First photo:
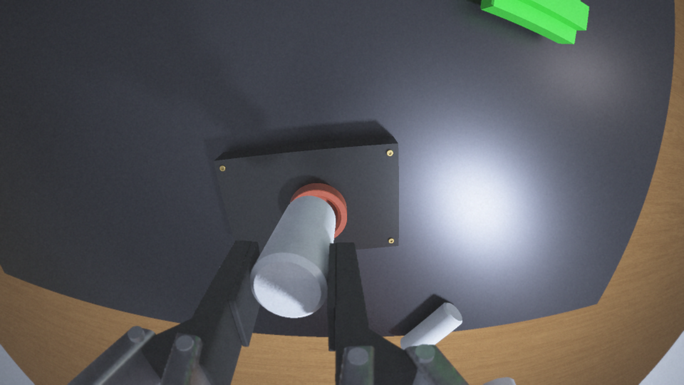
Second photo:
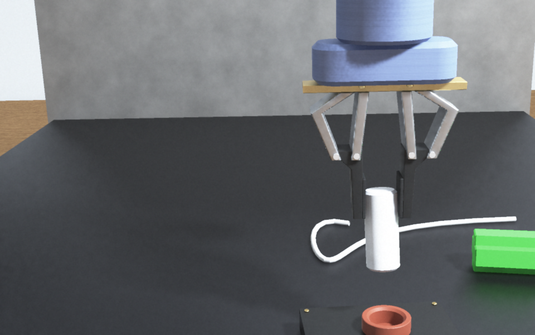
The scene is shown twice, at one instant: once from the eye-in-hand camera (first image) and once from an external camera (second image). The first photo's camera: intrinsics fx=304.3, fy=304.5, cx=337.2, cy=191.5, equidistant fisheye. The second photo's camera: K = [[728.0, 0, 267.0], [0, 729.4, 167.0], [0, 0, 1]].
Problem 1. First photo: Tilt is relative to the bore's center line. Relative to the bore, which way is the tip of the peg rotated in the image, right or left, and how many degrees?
Right, 3 degrees
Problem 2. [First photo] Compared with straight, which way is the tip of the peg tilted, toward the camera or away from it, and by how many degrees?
Away from the camera, 7°
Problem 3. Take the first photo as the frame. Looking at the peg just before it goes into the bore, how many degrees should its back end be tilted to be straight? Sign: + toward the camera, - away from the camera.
-7°
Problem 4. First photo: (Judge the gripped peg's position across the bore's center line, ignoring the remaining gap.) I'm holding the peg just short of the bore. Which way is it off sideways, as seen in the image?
Left.
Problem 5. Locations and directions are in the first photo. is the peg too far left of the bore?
yes
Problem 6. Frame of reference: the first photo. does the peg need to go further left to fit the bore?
no
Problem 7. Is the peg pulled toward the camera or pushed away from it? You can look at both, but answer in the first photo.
pulled
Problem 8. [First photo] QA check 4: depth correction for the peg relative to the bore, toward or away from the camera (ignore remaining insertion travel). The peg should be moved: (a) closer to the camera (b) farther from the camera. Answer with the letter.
b
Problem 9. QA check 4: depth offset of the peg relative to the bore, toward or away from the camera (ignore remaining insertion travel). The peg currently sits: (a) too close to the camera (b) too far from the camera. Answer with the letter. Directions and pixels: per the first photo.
a
